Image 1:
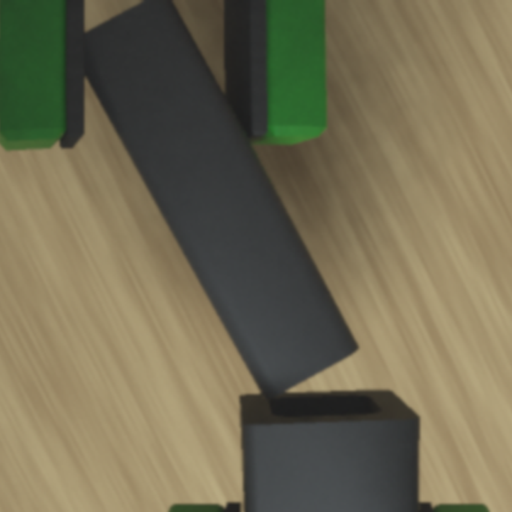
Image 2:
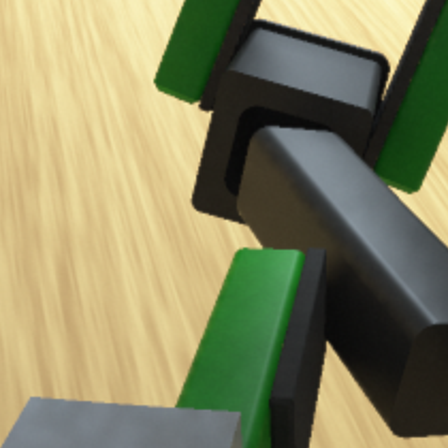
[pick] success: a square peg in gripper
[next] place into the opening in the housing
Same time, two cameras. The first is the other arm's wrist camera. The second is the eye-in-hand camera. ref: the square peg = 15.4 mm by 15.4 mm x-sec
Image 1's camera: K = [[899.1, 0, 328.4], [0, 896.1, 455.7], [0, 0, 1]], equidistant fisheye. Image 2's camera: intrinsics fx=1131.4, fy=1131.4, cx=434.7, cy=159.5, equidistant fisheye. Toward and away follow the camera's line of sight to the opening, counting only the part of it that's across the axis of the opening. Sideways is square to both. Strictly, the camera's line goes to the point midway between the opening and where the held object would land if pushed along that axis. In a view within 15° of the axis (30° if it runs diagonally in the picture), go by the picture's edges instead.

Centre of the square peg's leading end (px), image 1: [307, 367]
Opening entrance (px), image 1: [323, 405]
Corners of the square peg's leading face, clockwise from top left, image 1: [257, 383], [344, 335], [363, 349], [265, 402]
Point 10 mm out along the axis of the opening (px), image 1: [322, 338]
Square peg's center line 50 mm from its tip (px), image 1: [142, 66]
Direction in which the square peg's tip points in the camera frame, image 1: [0.46, 0.84, 0.29]
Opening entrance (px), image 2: [279, 161]
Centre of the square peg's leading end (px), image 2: [290, 175]
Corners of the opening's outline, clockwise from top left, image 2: [243, 101], [341, 129], [315, 219], [220, 192]
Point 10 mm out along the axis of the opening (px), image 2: [271, 183]
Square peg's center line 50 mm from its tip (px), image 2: [433, 349]
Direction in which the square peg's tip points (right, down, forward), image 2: [-0.44, -0.40, 0.80]
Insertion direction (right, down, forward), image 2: [0.00, -0.33, 0.94]
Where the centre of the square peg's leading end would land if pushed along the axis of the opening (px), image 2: [294, 162]
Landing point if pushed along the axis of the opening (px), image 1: [308, 406]

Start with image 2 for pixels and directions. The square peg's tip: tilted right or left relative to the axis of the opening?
Left

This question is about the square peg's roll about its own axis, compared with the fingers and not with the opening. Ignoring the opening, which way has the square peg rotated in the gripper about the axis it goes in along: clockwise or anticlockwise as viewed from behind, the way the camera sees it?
clockwise

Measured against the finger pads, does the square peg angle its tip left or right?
Left
